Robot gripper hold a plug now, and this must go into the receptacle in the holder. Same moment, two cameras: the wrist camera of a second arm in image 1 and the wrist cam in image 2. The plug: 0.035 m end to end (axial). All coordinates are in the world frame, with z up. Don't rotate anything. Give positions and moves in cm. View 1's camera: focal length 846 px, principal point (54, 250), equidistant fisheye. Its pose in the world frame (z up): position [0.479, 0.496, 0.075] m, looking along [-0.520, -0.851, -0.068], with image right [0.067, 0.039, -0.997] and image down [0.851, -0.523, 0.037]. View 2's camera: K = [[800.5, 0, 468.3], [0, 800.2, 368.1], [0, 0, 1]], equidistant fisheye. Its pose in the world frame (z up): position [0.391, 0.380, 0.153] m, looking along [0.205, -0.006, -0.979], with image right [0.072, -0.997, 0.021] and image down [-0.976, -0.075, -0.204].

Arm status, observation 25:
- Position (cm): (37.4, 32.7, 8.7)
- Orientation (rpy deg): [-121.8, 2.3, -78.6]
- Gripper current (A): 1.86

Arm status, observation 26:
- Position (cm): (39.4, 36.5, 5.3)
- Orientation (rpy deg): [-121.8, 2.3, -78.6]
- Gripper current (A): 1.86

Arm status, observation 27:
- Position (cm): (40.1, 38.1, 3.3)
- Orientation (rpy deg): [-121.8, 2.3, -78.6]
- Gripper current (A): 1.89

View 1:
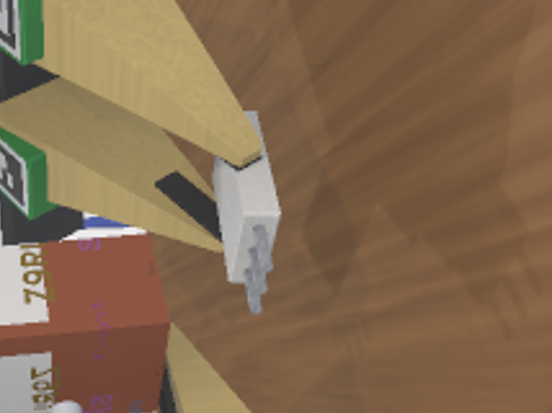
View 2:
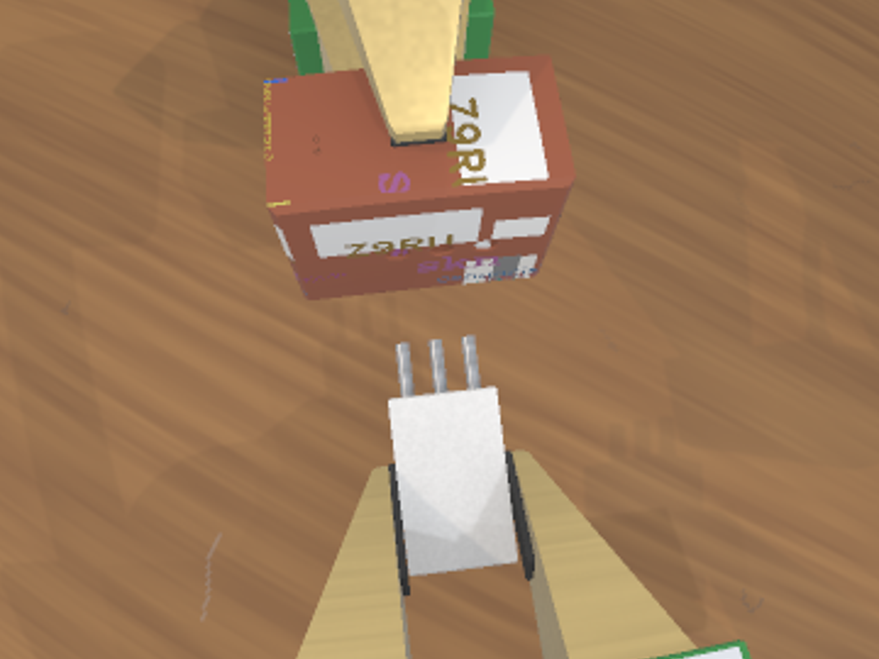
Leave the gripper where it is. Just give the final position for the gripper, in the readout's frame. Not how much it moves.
(40.1, 38.1, 3.3)
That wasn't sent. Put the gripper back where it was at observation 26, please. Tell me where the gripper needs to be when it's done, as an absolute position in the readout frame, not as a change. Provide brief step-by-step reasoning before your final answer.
Now at (40.1, 38.1, 3.3)
Move by (-0.7, -1.6, 2.0)
x: 40.1 - 0.7 = 39.4
y: 38.1 - 1.6 = 36.5
z: 3.3 + 2.0 = 5.3
=> (39.4, 36.5, 5.3)
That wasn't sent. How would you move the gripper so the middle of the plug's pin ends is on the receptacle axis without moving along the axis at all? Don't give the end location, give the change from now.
(0.1, -0.2, 3.3)
